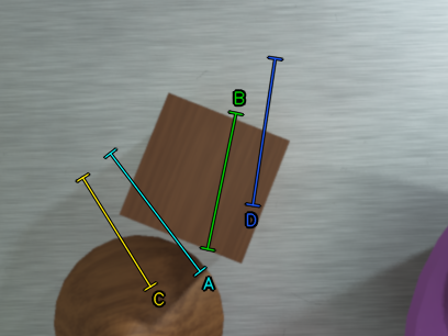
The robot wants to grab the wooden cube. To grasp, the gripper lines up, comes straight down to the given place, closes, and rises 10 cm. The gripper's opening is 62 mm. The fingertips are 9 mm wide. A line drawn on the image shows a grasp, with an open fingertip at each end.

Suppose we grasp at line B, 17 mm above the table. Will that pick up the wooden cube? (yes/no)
yes
